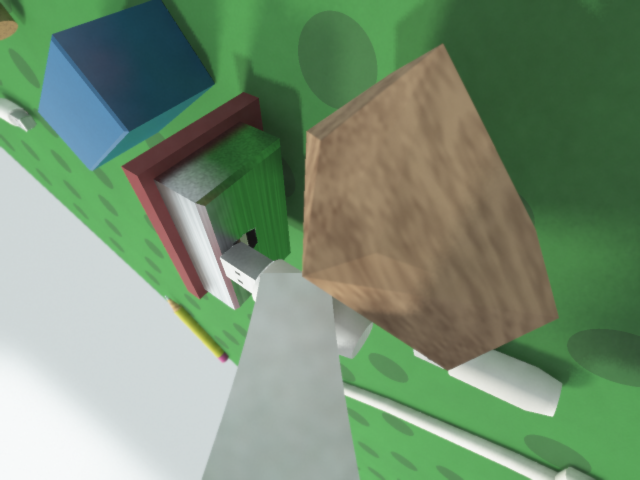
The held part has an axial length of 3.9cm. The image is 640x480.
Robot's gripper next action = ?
Shift the held part 4.7 mm toward the top of the picture and 2.8 mm further from the camera. Then slide it straight in.
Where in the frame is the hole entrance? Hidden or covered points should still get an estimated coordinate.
(246, 244)
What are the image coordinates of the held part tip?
(233, 257)
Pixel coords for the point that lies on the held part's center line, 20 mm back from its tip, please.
(294, 296)
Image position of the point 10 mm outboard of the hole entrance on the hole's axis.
(276, 261)
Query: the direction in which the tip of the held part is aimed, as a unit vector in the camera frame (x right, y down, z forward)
[-0.81, -0.44, 0.39]
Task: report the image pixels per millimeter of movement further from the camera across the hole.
2.0
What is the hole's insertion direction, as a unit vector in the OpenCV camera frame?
[-0.82, -0.44, 0.36]
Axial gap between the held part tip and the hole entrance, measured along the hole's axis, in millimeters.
0.3 mm
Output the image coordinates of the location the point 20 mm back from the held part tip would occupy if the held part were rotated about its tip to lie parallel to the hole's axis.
(295, 295)
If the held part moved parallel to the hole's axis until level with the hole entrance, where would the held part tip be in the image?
(232, 256)
